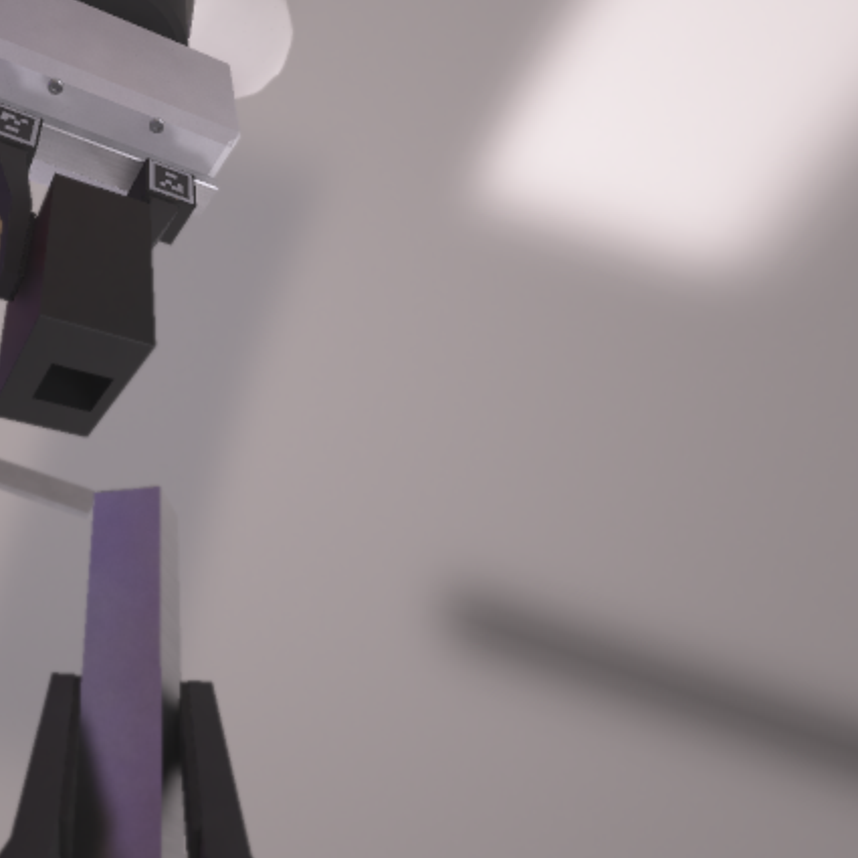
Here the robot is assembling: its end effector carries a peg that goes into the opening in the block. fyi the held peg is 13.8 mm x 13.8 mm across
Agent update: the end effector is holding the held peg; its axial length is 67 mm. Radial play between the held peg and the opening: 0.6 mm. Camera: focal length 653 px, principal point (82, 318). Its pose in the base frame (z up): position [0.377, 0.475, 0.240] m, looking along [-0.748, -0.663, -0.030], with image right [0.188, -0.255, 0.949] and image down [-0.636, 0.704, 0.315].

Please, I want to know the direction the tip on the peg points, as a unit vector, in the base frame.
[-0.01, -0.98, -0.18]
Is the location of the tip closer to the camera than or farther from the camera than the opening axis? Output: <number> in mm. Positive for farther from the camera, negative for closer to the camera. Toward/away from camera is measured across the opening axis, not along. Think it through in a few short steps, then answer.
Tip at (136, 502), opening at (72, 388)
Gap along the axis ≈ 26.8 mm
Pushed straight in, it lands at (135, 394)
Its miss has a component of 4.4 px farther from the camera
Scale that way ≈ 2.44 px/mm
Offset = 4.4 / 2.44 = 1.8 mm
Answer: +1.8
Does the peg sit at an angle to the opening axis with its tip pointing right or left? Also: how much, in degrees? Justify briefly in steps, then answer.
Tip at (136, 502)
50 mm back along its center line: (130, 799)
If it were straight, that would be at (141, 800)
The difference has a component of 11.0 px left
At about 6.38 px/mm, that's 11.0 / 6.38 = 1.7 mm
Its tail end leans asin(1.7 / 50) = 2° that way, so its tip points right
Answer: 2 deg right
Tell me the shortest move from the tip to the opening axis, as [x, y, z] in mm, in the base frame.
[-1.2, 3.3, -14.5]
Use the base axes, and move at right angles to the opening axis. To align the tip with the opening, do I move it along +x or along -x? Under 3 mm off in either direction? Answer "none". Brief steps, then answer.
Move right ≈ -14.8 mm, along [0.20, -0.22, 0.96]
Move farther from the camera ≈ -1.8 mm, along [-0.98, -0.04, 0.19]
x: -14.8 × 0.2 + -1.8 × -0.98 = -1.2 mm
Answer: none
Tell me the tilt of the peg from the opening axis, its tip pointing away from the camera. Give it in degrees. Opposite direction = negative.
+1
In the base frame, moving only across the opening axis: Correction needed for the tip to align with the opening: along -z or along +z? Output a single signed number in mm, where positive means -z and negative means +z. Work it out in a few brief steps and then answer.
Move right ≈ -14.8 mm, along [0.20, -0.22, 0.96]
Move farther from the camera ≈ -1.8 mm, along [-0.98, -0.04, 0.19]
z: -14.8 × 0.96 + -1.8 × 0.19 = -14.6 mm
Answer: +14.6
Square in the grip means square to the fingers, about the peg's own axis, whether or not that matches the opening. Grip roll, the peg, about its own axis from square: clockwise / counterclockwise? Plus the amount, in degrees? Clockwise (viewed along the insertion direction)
17 deg counterclockwise
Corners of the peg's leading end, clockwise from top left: (98, 491), (158, 485), (173, 512), (117, 517)
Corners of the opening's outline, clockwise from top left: (51, 363), (114, 379), (90, 412), (31, 398)
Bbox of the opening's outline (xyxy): [31, 363, 114, 412]
